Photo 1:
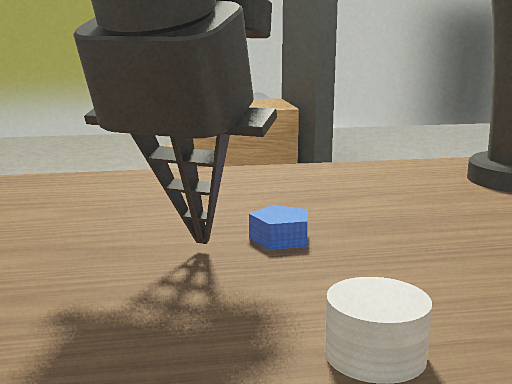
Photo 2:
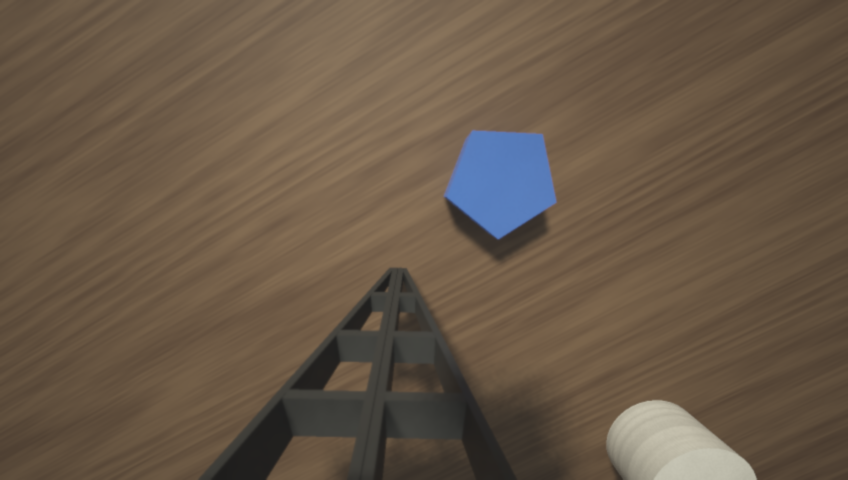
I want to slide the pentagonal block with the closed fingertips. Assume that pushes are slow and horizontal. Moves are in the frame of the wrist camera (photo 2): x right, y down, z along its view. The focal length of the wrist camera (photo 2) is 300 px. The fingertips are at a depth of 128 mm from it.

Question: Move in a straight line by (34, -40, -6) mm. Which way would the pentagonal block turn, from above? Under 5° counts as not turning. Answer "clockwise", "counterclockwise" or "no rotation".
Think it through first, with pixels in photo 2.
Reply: The push goes from (398, 272) to (479, 174).
In photo 2, it goes mostly up.
The center of mass is at (497, 182).
The push's line passes left of the center of mass.
Pushing up, left of the center of mass, turns it clockwise.
Answer: clockwise
